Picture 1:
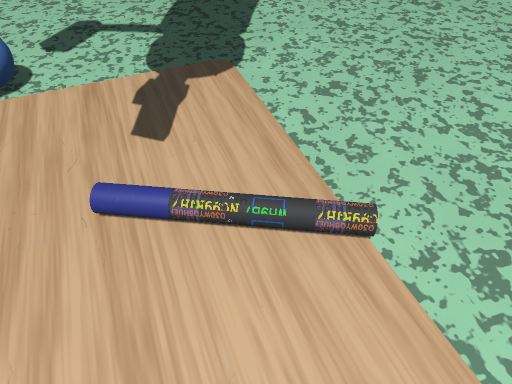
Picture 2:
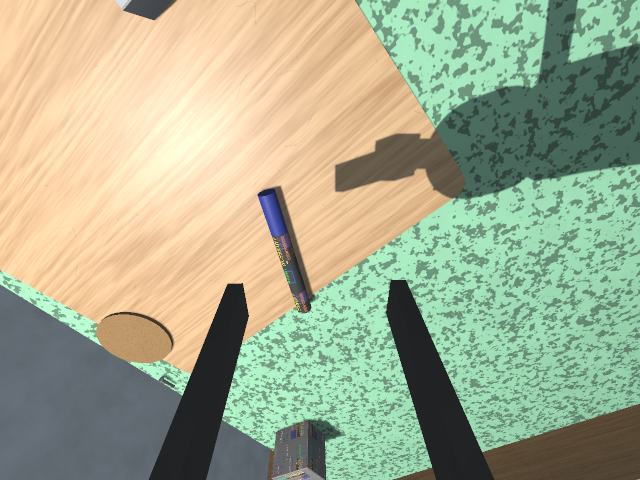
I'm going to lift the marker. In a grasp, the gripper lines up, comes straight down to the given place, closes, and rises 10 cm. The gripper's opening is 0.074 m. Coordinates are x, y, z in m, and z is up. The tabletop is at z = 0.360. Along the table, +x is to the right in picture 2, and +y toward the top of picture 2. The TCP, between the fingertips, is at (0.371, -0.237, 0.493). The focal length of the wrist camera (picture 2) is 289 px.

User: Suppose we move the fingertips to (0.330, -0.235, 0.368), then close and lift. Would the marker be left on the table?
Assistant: No

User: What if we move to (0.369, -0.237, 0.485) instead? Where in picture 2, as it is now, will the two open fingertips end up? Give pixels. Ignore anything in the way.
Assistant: (245, 290) and (381, 287)

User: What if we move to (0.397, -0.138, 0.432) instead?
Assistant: (294, 78) and (433, 77)
